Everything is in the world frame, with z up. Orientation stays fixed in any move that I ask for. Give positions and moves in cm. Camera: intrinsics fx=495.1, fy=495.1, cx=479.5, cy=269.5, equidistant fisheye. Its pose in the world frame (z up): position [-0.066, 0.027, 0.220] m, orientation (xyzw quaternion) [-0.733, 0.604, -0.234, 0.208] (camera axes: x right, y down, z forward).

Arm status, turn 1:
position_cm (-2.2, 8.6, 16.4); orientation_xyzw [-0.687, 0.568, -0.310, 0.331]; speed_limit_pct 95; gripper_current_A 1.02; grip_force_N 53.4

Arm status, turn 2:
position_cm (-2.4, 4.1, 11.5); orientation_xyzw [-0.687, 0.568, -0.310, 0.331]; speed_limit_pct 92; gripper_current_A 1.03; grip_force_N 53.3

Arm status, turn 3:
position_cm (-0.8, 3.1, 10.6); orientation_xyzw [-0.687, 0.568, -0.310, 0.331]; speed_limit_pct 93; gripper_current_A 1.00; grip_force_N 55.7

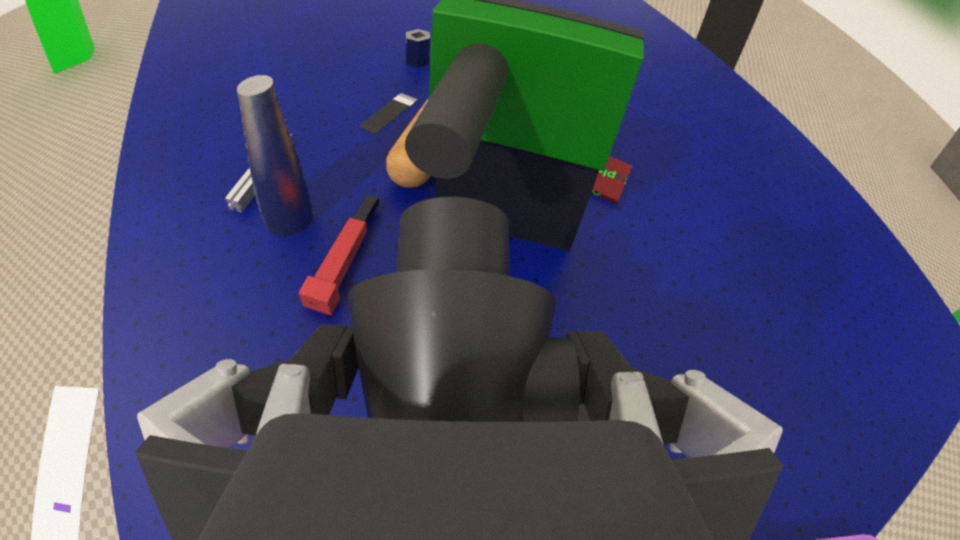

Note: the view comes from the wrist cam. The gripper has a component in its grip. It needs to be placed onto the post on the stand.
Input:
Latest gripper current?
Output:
1.00 A
